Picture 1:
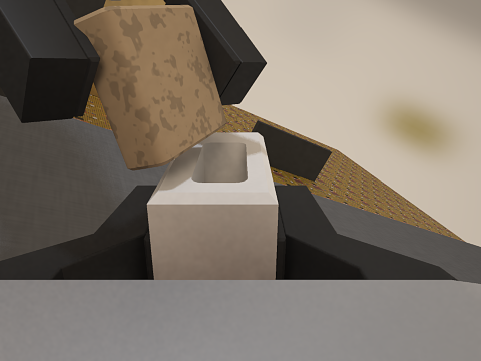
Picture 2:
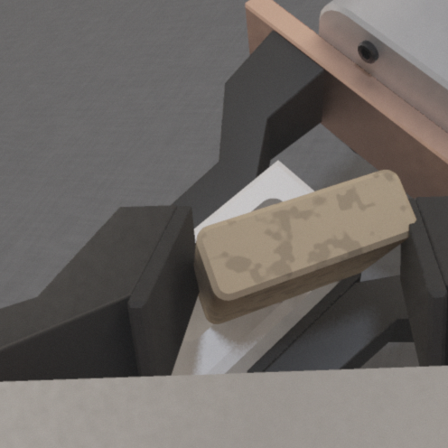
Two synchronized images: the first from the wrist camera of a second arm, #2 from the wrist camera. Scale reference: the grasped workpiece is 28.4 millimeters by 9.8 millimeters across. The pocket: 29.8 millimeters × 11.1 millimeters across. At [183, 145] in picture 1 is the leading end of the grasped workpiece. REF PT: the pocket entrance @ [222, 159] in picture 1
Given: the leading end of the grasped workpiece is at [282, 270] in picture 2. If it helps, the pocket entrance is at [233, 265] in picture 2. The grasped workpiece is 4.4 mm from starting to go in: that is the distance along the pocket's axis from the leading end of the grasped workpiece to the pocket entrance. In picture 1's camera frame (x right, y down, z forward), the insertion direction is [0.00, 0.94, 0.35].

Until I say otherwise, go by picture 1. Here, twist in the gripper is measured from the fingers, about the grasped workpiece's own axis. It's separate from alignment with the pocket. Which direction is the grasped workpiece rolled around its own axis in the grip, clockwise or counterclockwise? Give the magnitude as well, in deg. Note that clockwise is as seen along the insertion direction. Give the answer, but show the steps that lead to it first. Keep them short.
Across its leading end, its midline runs from [168, 148] to [200, 142]
Square in the fingers, that would run from [172, 146] to [195, 144]
So it's rolled about 20° counterclockwise
Final answer: 20 deg counterclockwise
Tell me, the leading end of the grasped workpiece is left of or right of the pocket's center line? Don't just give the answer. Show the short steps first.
Leading end at [183, 145], pocket at [222, 159]
Gap along the axis ≈ 4.4 mm
Pushed straight in, it lands at [184, 165]
Its miss has a component of 37.8 px left
Scale that way ≈ 4.49 px/mm
Offset = 37.8 / 4.49 = 8.4 mm
Final answer: Left
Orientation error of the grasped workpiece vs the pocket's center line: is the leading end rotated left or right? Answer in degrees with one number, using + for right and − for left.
16
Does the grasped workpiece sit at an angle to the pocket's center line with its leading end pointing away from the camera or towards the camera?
Towards
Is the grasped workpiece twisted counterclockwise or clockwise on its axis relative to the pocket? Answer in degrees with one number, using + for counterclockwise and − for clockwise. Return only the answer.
-23
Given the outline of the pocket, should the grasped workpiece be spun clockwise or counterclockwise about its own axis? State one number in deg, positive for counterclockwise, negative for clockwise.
23
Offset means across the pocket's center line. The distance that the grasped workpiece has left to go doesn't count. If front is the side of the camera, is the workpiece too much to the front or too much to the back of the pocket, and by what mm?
Too much to the front, 3.2 mm.
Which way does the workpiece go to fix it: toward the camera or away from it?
Away from the camera, 3.2 mm.
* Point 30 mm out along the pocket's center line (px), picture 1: [219, 16]
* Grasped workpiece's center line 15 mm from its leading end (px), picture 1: [160, 75]
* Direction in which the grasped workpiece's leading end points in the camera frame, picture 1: [0.27, 0.91, 0.30]
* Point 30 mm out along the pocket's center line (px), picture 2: [214, 173]
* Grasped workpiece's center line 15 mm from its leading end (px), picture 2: [296, 250]
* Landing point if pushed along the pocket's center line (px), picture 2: [282, 280]
